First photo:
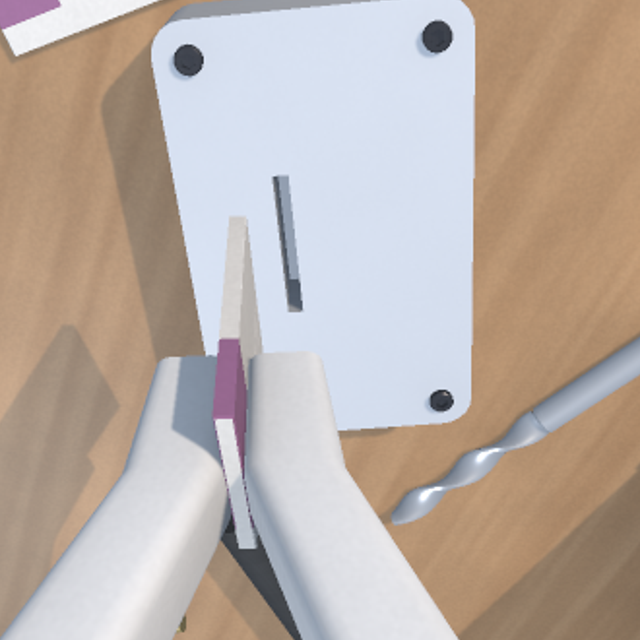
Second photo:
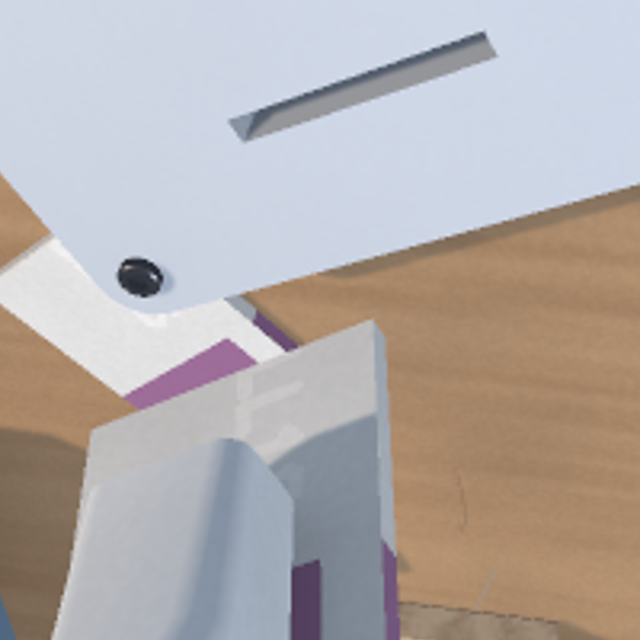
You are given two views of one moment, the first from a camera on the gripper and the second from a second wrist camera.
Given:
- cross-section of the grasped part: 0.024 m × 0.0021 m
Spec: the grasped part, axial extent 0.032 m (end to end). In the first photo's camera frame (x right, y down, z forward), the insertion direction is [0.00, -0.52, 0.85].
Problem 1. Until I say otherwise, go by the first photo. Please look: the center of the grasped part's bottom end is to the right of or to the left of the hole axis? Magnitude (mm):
Left, 5 mm
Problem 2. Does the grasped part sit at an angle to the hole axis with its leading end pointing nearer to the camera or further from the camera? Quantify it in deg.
Nearer, 14°
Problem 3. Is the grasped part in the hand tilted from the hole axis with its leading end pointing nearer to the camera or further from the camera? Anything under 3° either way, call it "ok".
Nearer
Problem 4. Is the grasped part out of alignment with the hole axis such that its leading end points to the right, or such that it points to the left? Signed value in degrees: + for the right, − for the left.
-3
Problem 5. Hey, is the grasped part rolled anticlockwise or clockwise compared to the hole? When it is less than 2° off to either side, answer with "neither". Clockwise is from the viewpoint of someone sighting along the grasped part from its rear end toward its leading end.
Clockwise
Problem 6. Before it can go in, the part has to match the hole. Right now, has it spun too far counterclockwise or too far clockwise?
clockwise
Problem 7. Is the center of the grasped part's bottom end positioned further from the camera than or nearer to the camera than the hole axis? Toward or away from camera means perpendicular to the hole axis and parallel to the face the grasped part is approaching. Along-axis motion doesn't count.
Nearer
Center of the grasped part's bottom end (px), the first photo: (247, 288)
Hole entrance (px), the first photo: (288, 247)
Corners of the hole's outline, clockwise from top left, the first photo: (272, 176), (288, 174), (303, 311), (288, 312)
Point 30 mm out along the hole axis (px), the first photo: (282, 340)
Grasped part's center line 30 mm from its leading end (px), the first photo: (237, 474)
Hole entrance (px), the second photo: (356, 90)
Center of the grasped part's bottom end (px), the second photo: (234, 383)
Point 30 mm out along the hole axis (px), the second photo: (269, 358)
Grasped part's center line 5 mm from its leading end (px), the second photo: (231, 429)
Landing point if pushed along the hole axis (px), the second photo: (313, 149)
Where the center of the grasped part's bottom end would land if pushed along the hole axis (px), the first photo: (259, 211)
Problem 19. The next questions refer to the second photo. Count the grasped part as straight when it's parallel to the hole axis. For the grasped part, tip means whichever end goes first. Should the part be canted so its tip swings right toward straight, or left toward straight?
Right
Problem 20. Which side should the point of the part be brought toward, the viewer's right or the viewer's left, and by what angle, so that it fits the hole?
The viewer's right, 10°
